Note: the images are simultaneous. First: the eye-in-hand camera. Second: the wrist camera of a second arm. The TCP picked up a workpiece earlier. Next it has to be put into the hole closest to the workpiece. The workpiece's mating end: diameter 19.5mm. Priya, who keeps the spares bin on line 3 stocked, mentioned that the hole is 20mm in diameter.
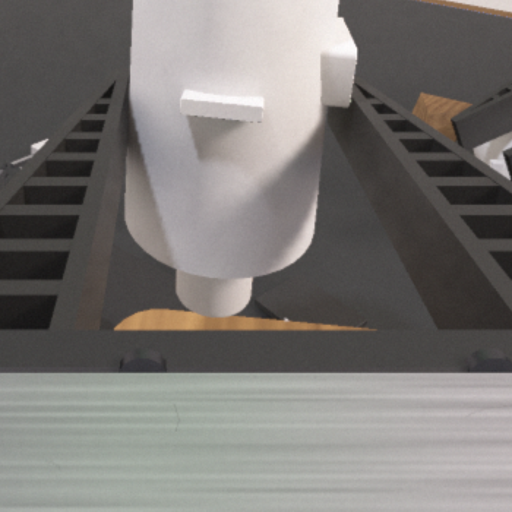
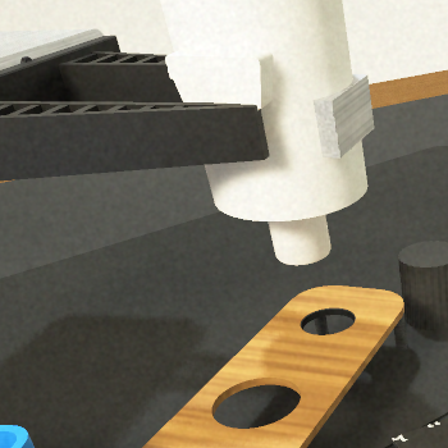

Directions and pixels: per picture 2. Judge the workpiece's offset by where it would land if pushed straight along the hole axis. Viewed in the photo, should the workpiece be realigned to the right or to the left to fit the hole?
Right
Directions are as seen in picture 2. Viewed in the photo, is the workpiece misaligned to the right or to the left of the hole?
Left
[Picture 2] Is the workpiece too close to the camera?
Yes.
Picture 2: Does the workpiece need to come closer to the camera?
No.
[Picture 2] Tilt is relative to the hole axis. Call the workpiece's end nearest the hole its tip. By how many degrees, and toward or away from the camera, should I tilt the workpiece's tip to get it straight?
3 degrees, toward the camera.
